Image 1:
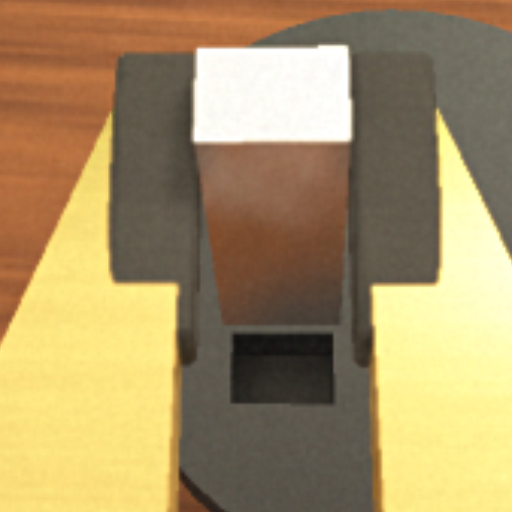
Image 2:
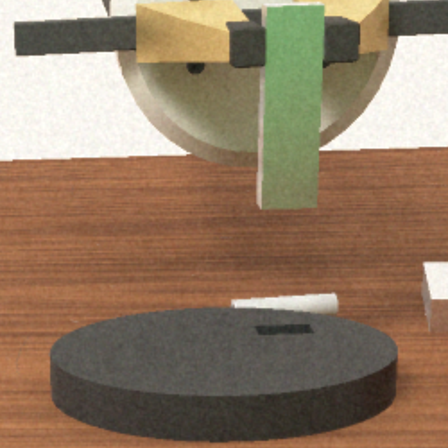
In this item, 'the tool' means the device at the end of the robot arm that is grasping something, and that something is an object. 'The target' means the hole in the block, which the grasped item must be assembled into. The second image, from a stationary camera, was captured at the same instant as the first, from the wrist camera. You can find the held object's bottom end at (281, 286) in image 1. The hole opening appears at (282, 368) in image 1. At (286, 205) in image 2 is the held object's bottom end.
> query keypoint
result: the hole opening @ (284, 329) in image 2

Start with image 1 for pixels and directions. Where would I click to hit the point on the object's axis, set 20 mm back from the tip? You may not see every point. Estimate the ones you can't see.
(277, 214)
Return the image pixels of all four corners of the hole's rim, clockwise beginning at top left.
(231, 332), (332, 333), (334, 404), (230, 403)
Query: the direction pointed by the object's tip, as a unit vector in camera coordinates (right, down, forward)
[0.06, 0.55, 0.83]
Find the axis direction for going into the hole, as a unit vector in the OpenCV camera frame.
[0.05, 0.55, 0.84]
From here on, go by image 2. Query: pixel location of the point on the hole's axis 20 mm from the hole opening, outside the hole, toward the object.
(286, 248)
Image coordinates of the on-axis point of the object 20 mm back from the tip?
(289, 119)
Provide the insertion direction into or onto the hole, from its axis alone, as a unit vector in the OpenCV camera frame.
[0.05, 0.93, 0.35]
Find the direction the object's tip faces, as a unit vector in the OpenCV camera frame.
[0.03, 0.93, 0.35]
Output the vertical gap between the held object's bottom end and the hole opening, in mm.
30
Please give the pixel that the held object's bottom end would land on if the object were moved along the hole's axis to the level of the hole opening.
(283, 329)
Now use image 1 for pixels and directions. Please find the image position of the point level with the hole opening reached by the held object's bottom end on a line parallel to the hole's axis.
(282, 369)
